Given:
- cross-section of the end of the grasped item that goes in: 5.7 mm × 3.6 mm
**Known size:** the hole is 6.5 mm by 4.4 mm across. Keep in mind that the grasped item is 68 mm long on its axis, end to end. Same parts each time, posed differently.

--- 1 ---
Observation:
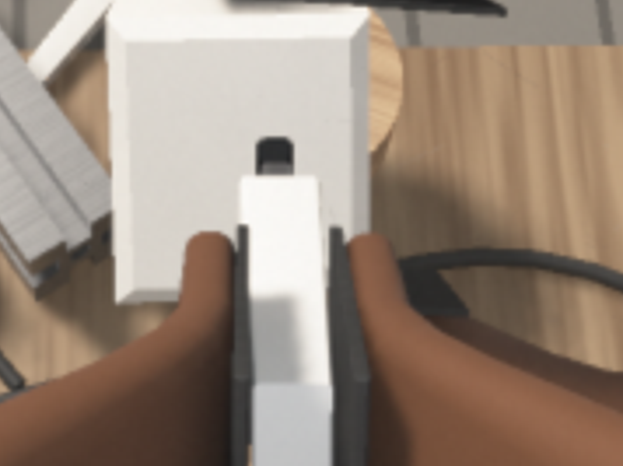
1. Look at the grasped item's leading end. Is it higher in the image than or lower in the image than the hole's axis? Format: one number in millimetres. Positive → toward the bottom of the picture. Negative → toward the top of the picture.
0.0
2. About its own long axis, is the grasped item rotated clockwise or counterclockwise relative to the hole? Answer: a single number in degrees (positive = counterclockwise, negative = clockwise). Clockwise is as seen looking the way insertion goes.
-1.7
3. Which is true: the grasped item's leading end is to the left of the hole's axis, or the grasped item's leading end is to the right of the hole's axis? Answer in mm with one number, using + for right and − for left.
0.1
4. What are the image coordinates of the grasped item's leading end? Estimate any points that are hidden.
(276, 188)
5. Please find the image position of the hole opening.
(274, 165)
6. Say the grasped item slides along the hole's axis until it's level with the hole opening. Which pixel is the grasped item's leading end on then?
(275, 165)
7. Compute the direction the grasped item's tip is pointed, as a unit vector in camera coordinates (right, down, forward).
[-0.01, -0.26, 0.97]

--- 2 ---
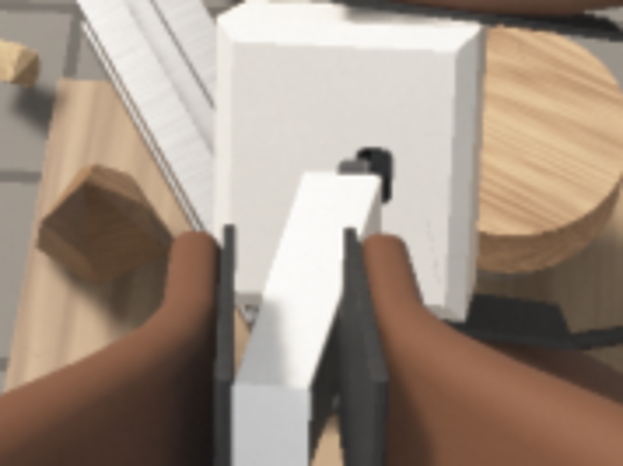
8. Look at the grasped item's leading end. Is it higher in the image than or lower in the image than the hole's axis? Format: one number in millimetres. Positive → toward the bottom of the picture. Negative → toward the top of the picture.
-0.9
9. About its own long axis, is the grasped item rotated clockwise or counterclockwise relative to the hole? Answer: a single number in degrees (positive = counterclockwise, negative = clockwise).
0.0
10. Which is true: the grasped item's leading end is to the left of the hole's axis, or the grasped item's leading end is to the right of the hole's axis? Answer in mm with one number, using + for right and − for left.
-0.9
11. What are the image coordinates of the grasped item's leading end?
(355, 184)
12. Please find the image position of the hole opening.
(373, 176)
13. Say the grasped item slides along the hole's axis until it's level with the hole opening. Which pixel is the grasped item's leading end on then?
(366, 167)
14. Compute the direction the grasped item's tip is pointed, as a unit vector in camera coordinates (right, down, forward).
[0.14, -0.27, 0.95]

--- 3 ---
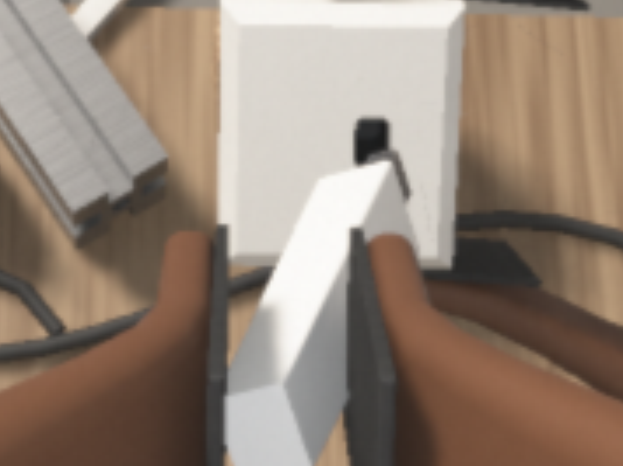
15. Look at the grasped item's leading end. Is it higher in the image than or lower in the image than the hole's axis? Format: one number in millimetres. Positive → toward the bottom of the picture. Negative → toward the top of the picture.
-3.8
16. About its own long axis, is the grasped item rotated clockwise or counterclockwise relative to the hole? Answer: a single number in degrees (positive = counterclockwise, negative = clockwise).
19.8
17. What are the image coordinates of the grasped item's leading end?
(389, 176)
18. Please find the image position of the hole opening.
(371, 143)
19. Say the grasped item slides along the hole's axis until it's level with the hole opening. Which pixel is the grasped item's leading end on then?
(372, 112)
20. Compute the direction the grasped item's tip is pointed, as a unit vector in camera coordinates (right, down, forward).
[0.20, -0.29, 0.94]

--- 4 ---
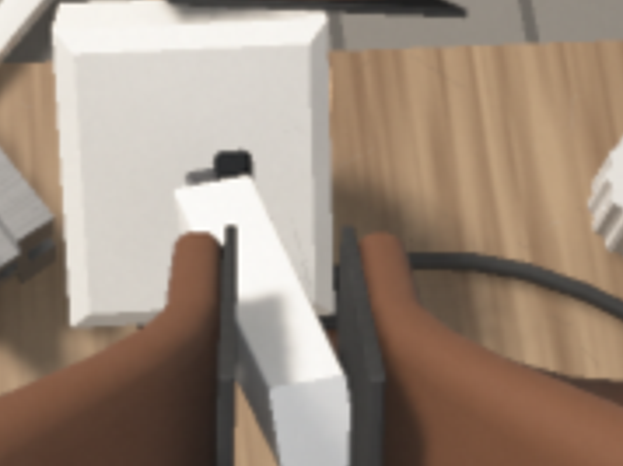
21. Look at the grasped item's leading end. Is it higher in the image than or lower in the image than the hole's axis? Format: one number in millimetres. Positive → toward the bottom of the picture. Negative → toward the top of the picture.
1.0
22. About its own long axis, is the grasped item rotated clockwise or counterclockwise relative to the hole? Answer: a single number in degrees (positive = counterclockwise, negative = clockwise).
6.7
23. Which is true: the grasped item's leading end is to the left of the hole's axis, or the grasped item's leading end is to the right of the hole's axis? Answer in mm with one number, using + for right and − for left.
-3.3
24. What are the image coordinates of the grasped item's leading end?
(203, 194)
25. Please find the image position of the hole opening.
(233, 179)
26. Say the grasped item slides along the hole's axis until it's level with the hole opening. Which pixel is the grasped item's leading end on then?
(202, 188)
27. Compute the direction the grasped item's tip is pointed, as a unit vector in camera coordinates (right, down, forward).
[-0.14, -0.25, 0.96]

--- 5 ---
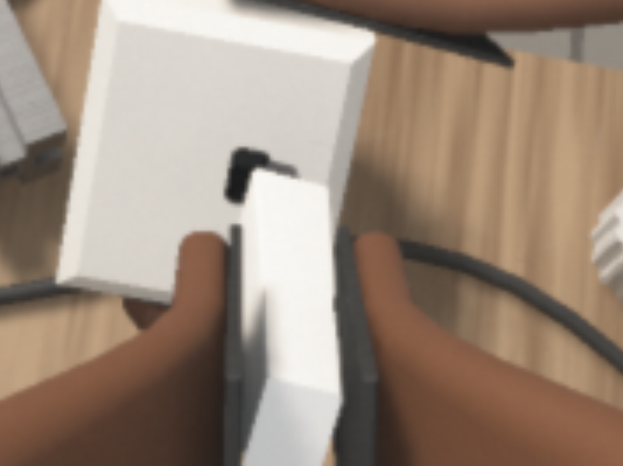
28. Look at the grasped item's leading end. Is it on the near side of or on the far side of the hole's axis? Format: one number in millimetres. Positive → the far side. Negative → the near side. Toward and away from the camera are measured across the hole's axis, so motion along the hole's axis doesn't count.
0.7
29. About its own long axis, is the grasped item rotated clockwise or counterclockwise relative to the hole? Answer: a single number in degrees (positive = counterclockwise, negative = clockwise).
-4.6
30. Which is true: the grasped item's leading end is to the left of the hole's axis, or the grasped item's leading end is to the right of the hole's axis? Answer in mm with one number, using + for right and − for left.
3.2
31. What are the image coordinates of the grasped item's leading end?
(276, 187)
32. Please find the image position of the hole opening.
(247, 177)
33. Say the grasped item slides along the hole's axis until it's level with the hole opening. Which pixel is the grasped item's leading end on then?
(276, 183)
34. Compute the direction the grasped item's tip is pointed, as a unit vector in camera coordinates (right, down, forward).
[-0.01, -0.26, 0.97]

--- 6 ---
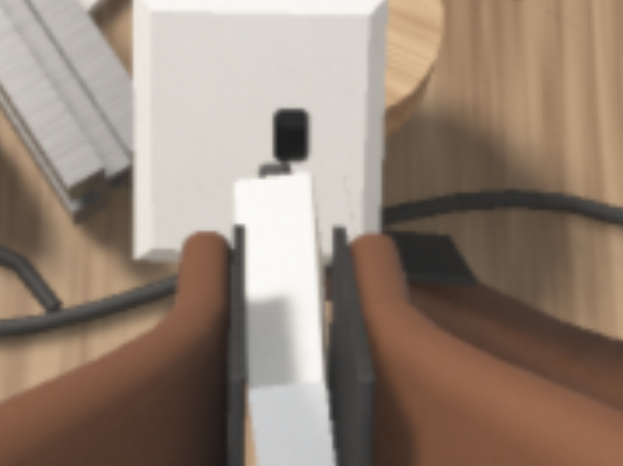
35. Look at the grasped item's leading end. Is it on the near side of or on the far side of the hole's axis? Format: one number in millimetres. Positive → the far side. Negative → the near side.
0.8
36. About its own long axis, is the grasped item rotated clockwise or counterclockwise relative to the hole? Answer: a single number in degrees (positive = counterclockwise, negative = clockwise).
7.9
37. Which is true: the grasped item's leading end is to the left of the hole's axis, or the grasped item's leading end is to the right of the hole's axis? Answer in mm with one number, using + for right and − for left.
-1.2
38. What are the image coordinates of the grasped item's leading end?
(276, 187)
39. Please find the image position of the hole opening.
(291, 135)
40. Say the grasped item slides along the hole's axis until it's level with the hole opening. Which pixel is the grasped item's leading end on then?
(280, 141)
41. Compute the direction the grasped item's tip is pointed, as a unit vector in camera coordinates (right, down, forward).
[-0.01, -0.26, 0.97]

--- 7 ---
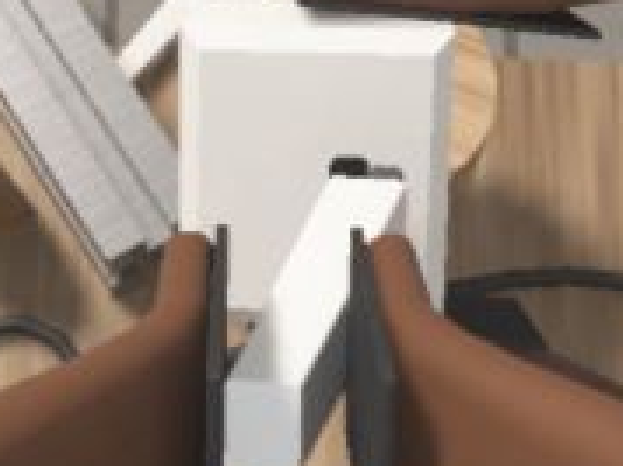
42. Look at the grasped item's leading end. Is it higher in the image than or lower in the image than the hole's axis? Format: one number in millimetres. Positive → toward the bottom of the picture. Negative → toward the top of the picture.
0.0
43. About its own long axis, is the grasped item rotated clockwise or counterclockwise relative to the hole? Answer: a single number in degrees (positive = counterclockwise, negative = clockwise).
0.0
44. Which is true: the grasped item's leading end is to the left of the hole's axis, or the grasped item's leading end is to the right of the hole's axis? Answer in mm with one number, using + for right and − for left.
4.0
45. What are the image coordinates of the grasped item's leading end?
(386, 191)
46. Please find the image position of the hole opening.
(349, 185)
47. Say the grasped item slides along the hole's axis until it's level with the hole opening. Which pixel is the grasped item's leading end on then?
(386, 185)
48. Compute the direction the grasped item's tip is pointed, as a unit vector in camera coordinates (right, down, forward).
[0.20, -0.25, 0.95]
